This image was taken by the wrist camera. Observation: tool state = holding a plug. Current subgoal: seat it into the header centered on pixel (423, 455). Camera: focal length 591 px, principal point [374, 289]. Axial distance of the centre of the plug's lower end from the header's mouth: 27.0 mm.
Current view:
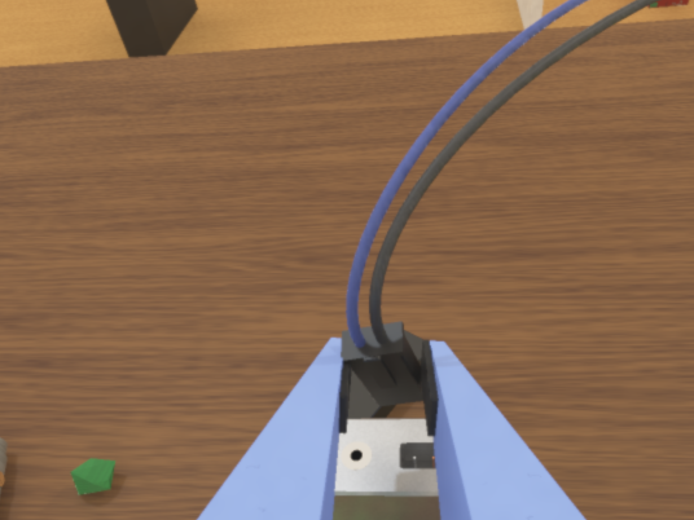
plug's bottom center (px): [402, 390]
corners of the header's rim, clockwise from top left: [399, 442], [447, 442], [448, 468], [399, 468]
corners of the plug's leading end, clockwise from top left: [377, 381], [426, 374], [427, 400], [377, 407]
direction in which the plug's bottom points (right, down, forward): [0.30, 0.56, 0.77]
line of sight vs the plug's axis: 30°
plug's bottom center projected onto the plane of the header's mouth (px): [407, 437]
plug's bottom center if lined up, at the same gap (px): [420, 409]
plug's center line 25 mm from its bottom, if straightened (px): [396, 337]

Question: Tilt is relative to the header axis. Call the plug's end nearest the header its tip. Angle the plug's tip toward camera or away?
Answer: toward

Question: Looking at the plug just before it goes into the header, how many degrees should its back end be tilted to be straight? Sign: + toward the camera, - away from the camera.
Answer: -8°

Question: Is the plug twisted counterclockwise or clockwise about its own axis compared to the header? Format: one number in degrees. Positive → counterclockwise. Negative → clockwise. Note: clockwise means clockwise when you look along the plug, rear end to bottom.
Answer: 1

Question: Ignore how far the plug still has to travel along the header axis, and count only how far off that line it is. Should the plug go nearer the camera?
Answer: Yes

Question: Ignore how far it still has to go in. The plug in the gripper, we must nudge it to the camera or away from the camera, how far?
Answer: To the camera, 6.9 mm.

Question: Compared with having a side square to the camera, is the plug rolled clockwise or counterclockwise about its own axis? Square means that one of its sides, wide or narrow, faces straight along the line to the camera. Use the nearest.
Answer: clockwise

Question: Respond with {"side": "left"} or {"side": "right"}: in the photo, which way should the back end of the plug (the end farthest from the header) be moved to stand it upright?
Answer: {"side": "right"}

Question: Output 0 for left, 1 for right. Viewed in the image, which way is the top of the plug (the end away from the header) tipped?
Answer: 0

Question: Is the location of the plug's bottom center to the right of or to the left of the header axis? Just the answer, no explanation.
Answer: left

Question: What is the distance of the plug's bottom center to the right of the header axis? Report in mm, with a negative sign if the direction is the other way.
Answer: -4.7

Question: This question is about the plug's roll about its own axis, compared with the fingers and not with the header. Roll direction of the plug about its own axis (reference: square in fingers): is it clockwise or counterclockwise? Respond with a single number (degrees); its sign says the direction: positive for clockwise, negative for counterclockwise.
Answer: -1
